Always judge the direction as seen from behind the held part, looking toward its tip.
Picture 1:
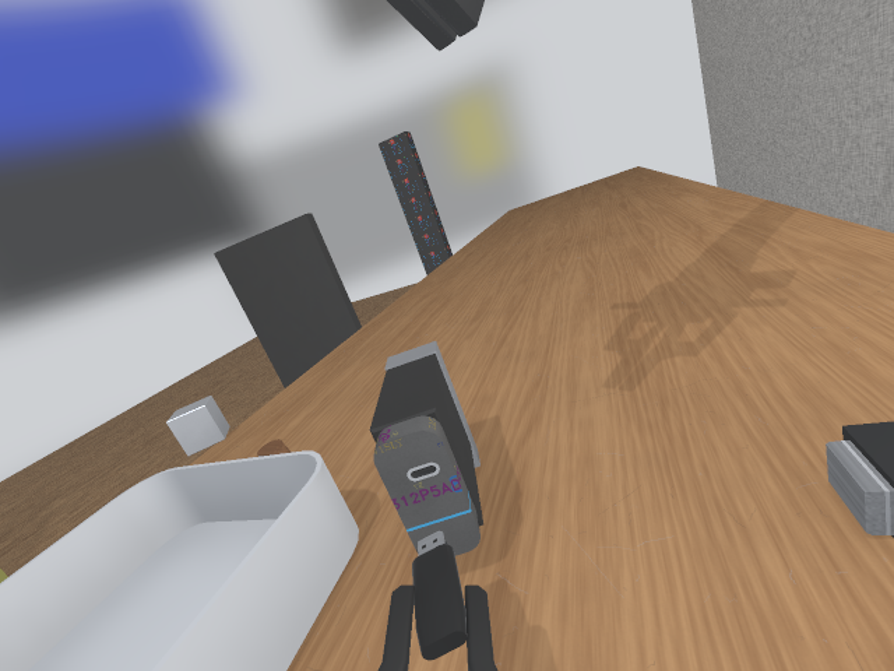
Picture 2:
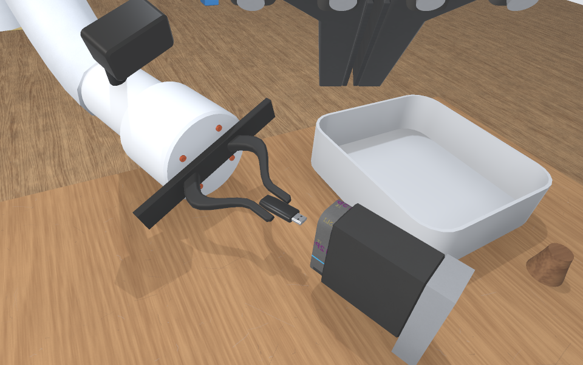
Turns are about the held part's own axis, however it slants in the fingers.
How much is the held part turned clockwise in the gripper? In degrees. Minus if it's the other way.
-26.5
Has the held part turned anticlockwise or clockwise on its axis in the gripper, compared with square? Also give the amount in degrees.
26.5 degrees anticlockwise
